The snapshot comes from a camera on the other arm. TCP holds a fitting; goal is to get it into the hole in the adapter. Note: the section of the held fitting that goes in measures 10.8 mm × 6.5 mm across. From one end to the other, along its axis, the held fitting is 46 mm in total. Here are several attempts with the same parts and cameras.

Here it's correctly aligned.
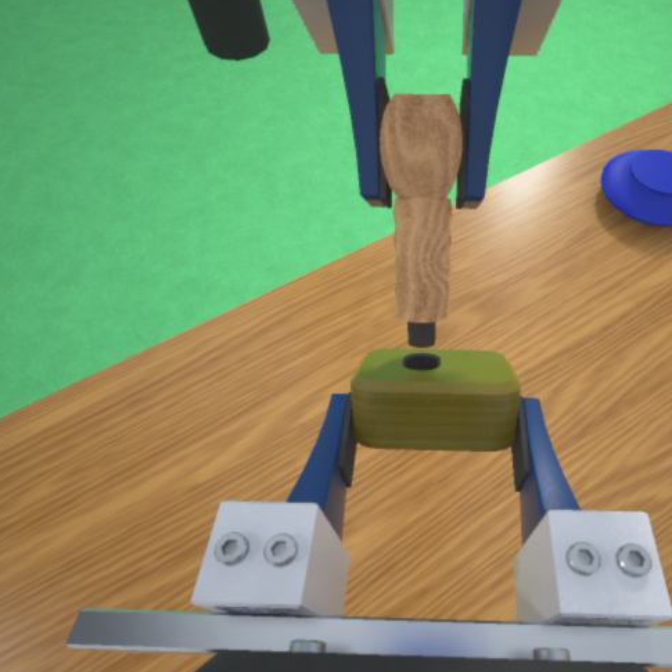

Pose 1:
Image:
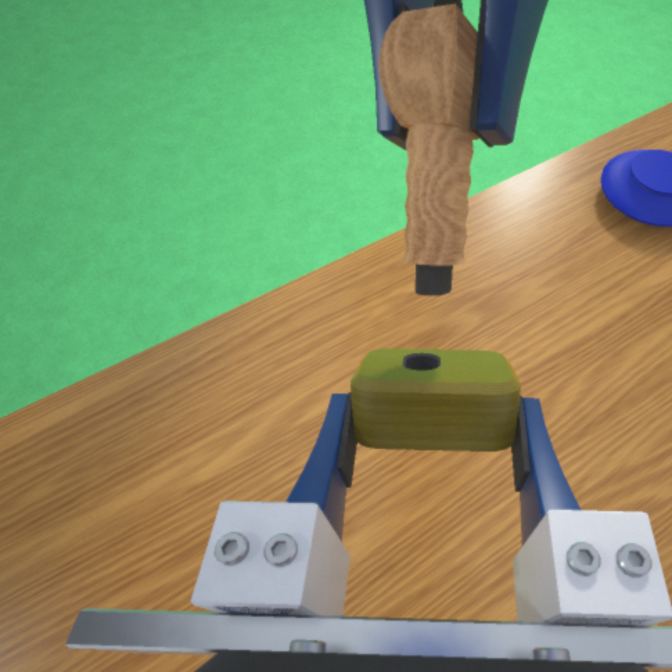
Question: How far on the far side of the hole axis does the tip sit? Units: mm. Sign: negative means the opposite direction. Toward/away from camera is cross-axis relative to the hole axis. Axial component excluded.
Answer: 0

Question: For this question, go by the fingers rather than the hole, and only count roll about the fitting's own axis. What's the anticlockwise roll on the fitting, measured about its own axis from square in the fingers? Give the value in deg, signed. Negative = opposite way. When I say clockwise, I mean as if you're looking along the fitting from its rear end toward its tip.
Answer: 0

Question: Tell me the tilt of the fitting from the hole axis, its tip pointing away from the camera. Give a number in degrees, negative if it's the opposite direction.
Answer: -1

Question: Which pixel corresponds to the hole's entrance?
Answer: x=421, y=361

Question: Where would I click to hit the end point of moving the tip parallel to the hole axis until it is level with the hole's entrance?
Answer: x=432, y=361

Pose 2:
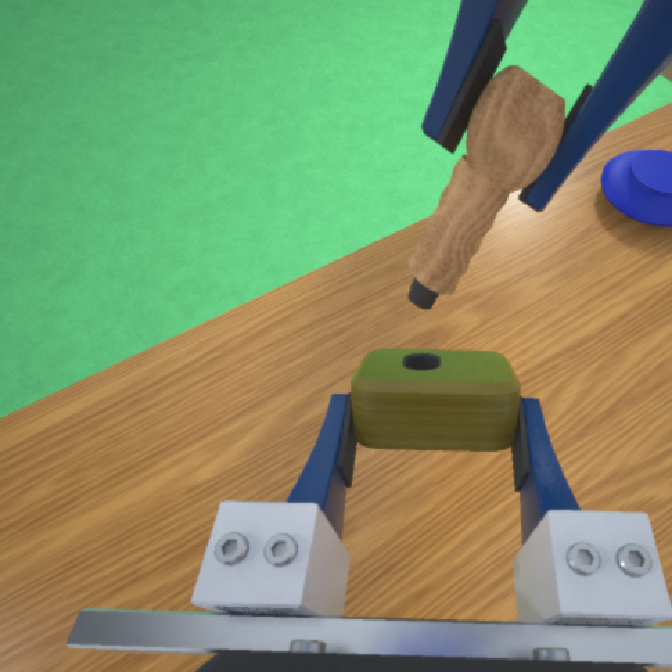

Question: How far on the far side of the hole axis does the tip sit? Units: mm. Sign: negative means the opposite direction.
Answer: 6

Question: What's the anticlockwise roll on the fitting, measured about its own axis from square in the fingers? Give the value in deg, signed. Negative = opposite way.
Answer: 17

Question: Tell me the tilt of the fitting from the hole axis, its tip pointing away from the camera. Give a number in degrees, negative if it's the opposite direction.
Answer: 16

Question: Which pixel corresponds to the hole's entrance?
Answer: x=421, y=361

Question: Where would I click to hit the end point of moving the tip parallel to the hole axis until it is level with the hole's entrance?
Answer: x=419, y=353

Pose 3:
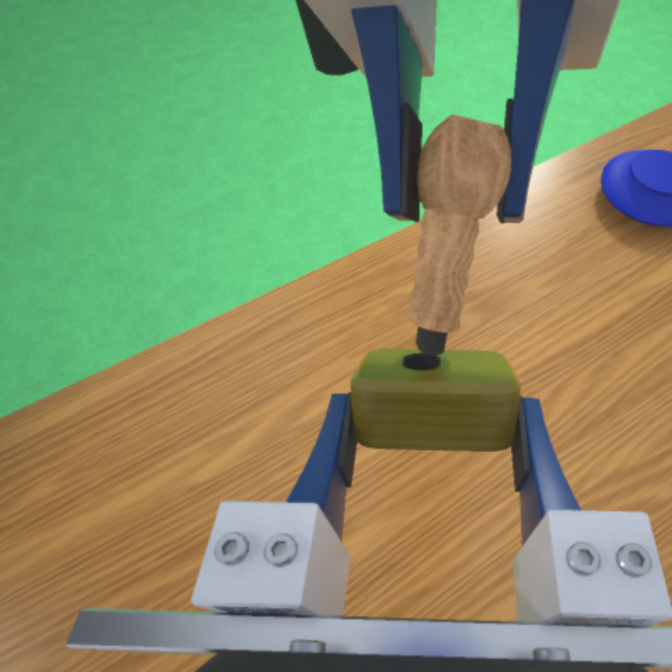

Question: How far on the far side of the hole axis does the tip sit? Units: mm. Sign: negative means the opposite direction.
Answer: 3

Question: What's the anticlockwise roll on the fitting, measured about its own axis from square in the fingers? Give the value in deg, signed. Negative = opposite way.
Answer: 23

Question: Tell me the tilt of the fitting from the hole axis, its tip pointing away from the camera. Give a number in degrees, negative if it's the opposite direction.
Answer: 0

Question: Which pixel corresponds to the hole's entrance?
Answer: x=421, y=361

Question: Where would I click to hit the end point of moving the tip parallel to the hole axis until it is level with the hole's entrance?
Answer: x=429, y=357

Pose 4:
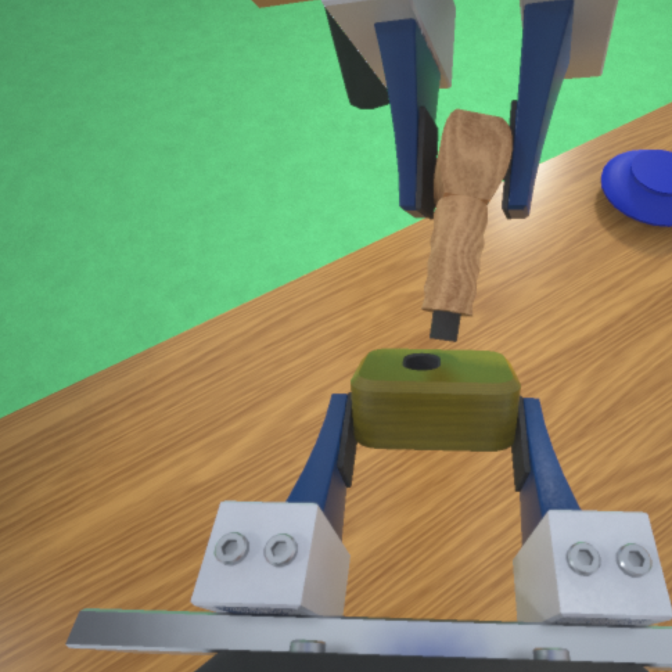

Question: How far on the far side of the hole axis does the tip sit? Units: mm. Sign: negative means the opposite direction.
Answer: 2

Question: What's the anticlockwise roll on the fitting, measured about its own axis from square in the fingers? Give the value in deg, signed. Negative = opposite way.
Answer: 19

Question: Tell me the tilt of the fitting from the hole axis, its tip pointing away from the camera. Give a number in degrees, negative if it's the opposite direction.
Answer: -15

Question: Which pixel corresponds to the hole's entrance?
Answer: x=421, y=361

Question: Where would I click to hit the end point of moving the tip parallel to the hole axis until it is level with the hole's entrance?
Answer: x=442, y=359

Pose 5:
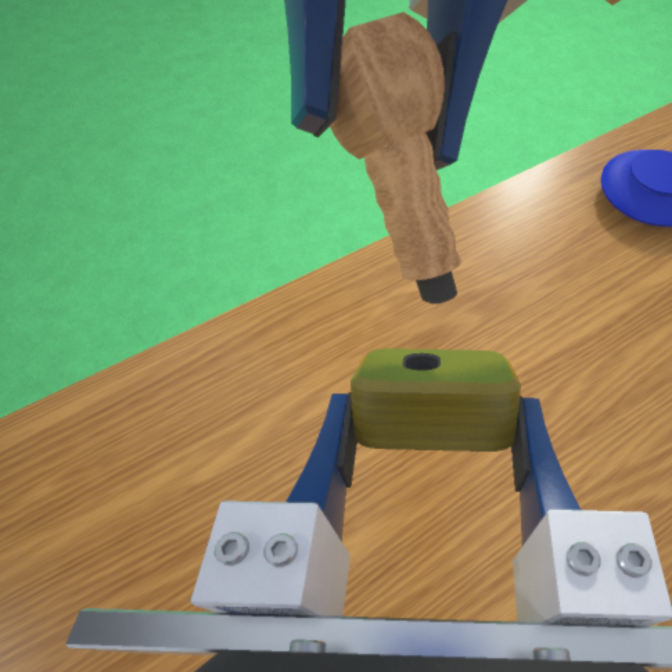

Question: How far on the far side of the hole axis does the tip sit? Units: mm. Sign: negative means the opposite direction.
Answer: 0

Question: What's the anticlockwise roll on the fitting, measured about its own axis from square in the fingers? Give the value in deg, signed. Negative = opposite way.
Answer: -1

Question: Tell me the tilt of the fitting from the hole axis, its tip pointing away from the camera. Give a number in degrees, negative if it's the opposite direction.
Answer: 7

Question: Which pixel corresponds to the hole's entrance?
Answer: x=421, y=361

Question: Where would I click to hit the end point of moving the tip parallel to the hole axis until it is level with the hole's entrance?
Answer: x=437, y=361

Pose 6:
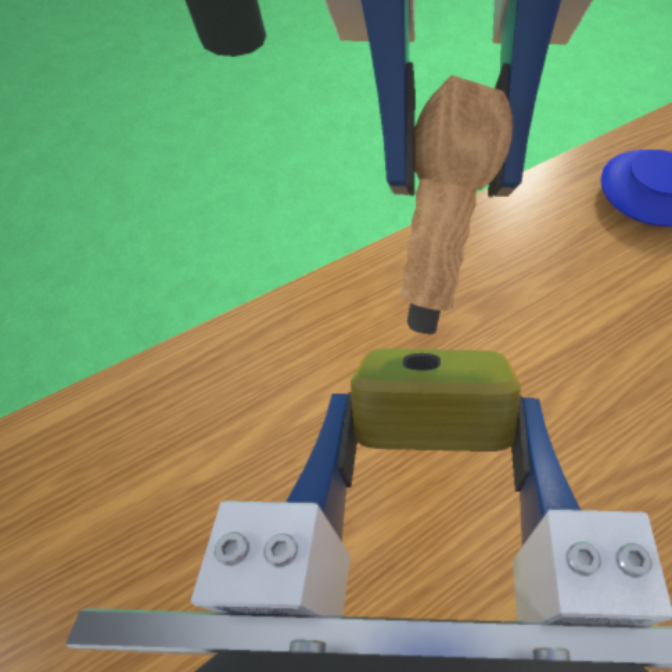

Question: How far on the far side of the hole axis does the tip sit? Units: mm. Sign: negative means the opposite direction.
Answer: 2

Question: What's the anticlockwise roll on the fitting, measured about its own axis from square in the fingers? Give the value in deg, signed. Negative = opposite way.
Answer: 11

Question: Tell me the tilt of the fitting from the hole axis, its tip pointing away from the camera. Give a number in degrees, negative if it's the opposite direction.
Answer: 1

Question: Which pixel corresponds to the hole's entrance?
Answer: x=421, y=361

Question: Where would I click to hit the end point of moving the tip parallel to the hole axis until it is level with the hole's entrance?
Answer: x=420, y=359

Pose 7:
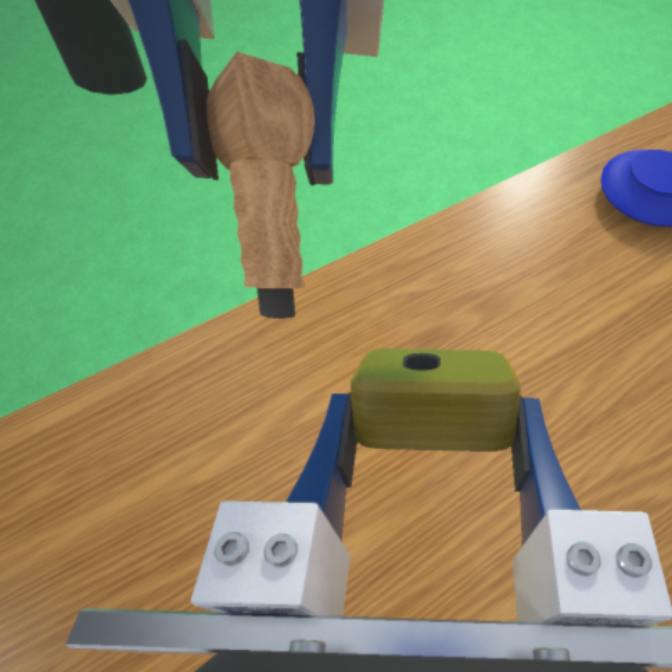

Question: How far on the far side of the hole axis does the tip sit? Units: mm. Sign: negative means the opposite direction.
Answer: 6

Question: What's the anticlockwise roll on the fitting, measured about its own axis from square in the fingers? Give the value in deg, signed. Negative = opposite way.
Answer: 28

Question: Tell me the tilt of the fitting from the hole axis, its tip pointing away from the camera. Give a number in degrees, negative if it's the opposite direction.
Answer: -6

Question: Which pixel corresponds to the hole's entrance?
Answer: x=421, y=361

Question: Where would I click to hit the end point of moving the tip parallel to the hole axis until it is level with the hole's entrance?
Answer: x=284, y=358
